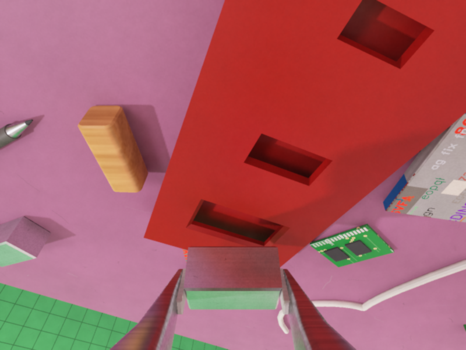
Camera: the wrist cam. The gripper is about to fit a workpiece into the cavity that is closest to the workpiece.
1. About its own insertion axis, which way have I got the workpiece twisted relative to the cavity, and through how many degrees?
Counterclockwise, through 21 degrees.

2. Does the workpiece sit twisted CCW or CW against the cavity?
It sits twisted 21° CCW.

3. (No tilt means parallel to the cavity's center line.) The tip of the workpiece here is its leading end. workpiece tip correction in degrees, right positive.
6

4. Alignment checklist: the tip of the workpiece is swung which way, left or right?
left
